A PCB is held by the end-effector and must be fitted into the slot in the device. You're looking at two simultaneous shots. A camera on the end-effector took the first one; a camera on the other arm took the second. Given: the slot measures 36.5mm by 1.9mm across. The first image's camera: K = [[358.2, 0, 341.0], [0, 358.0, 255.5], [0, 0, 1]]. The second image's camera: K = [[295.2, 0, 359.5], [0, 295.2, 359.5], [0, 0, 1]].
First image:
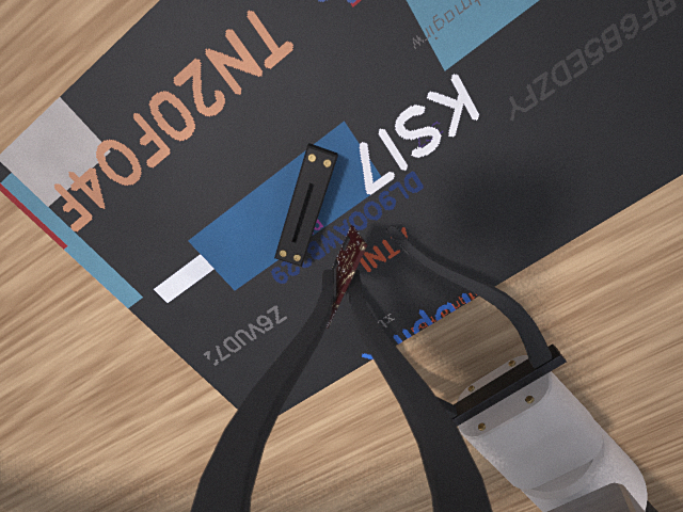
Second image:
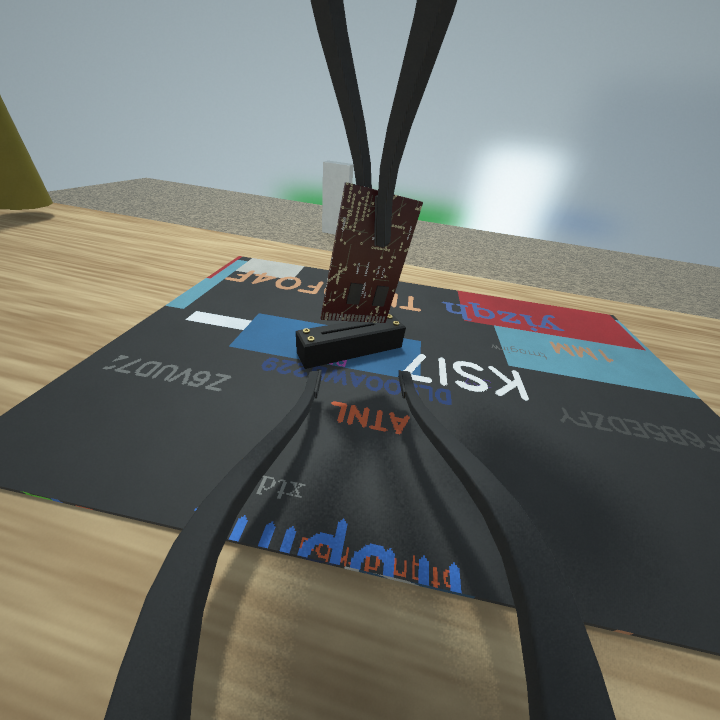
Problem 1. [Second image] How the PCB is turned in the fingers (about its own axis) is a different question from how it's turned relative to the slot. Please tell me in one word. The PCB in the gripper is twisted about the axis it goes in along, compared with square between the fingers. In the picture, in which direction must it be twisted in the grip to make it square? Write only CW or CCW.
CCW
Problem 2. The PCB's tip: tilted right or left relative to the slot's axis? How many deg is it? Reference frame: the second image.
8° left
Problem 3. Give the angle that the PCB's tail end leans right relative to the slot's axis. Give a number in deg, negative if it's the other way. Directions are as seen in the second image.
8
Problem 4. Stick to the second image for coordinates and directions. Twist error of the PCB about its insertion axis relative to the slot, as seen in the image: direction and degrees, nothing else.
clockwise 6°
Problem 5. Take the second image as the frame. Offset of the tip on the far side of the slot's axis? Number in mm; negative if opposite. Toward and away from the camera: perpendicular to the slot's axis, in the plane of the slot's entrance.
-26.8
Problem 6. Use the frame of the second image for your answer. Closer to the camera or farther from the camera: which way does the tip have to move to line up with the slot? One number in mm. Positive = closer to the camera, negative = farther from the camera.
-26.8
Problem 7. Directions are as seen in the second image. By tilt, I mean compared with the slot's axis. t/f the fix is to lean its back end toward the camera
true
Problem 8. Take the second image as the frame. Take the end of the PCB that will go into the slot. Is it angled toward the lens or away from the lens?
Toward the lens
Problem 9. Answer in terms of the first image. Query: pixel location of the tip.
(338, 255)
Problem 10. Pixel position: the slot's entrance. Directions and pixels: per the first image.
(302, 214)
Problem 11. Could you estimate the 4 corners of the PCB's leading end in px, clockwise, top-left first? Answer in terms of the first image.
(351, 224), (353, 226), (326, 285), (323, 284)
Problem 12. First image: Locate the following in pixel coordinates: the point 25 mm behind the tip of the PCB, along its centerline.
(340, 266)
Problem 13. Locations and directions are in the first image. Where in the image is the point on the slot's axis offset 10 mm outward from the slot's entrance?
(301, 218)
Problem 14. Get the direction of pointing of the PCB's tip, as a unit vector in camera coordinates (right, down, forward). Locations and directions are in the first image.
[-0.05, -0.20, 0.98]
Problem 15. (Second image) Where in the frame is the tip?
(354, 321)
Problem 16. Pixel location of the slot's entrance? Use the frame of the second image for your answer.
(349, 328)
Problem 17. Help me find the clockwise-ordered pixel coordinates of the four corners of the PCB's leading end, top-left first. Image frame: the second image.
(320, 318), (384, 321), (385, 323), (321, 320)
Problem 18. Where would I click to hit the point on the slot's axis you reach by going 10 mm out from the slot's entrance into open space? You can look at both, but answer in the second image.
(350, 314)
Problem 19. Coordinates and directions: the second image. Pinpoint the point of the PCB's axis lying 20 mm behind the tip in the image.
(363, 284)
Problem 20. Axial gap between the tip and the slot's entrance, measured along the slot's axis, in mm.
21.8 mm
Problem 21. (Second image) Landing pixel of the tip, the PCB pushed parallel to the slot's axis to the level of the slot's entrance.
(351, 354)
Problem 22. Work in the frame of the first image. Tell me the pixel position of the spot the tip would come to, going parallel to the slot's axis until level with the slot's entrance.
(338, 242)
